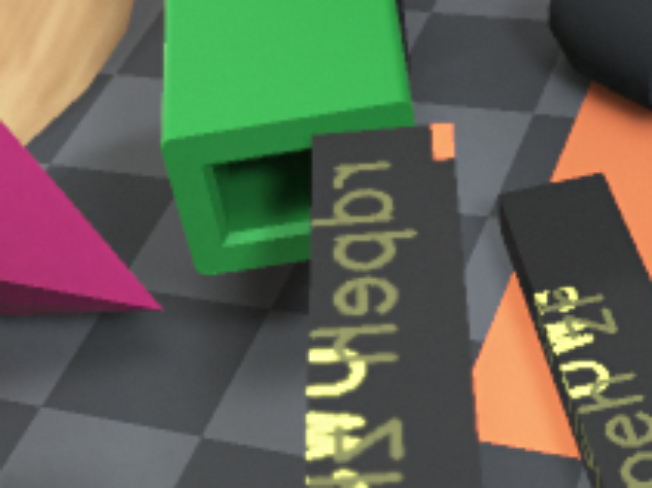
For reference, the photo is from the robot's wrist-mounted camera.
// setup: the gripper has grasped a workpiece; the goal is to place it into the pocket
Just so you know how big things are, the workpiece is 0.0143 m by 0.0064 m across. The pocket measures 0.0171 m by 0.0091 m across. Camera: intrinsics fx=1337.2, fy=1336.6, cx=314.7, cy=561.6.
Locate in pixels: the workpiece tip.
(383, 153)
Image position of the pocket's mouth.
(298, 193)
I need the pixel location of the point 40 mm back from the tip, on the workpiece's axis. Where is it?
(393, 437)
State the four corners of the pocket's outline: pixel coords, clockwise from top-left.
(212, 171), (372, 145), (381, 214), (229, 238)
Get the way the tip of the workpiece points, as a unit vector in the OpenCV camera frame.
[0.01, -0.80, 0.60]
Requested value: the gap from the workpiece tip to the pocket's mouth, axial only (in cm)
0.1 cm
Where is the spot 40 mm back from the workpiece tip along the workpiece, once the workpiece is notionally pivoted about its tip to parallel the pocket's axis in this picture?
(421, 435)
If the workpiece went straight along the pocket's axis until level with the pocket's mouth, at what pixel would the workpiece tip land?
(383, 150)
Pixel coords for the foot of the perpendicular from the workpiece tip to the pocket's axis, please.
(298, 196)
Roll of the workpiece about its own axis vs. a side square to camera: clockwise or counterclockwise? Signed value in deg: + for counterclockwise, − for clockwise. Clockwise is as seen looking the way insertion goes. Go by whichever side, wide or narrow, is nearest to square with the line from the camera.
2
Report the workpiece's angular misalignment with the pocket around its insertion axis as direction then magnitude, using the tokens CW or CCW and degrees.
CW 3
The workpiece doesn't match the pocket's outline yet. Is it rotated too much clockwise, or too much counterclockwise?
It's rotated too much clockwise.
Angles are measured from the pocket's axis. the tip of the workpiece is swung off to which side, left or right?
right
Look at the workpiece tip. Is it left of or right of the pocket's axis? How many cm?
right, 0.9 cm
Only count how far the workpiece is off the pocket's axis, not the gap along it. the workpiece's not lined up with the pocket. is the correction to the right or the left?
to the left
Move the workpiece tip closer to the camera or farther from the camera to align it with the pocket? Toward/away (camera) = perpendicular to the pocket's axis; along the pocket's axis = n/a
farther
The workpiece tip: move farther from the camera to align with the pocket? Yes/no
yes
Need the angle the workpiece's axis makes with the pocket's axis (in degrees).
3 degrees
